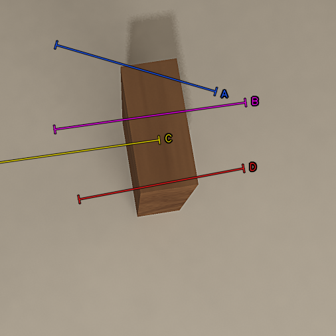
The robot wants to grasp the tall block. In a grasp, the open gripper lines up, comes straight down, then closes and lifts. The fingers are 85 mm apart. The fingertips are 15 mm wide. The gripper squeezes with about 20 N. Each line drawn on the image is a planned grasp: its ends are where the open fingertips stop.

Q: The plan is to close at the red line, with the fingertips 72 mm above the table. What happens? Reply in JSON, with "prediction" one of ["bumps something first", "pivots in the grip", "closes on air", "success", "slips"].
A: {"prediction": "success"}
